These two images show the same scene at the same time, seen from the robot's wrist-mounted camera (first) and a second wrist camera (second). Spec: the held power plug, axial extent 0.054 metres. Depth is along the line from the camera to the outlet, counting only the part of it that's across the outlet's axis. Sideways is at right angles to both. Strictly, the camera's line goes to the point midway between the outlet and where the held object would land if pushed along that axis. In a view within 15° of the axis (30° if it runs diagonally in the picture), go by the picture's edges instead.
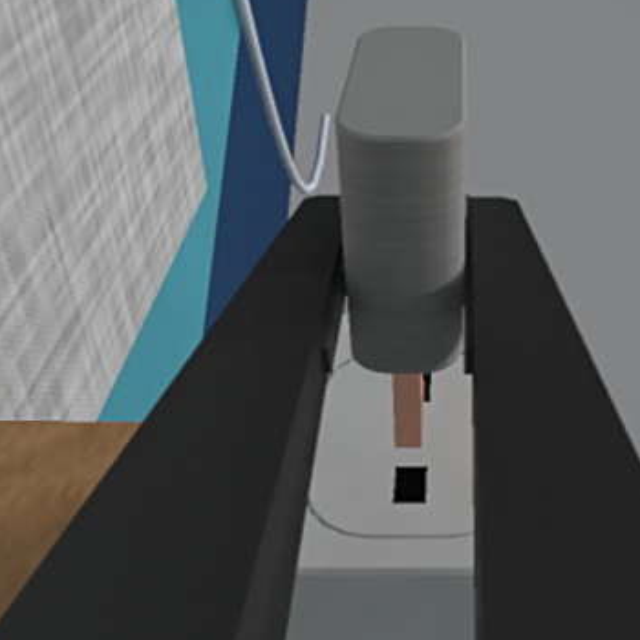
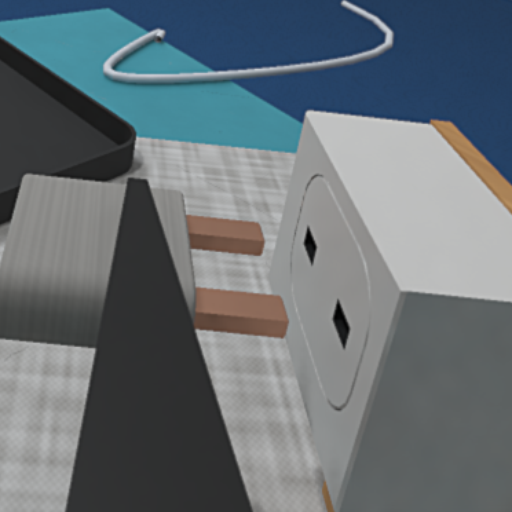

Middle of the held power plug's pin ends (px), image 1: (412, 383)
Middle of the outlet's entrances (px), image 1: (413, 432)
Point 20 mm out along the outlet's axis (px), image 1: (411, 341)
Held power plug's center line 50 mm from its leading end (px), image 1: (407, 102)
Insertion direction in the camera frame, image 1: [-0.03, 0.85, 0.52]
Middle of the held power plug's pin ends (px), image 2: (272, 275)
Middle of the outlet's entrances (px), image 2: (324, 281)
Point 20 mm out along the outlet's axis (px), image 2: (228, 271)
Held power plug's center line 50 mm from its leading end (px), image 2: (29, 249)
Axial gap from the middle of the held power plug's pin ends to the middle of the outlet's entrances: 10.9 mm
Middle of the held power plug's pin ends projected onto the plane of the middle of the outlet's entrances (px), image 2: (323, 280)
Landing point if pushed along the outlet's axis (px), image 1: (413, 431)
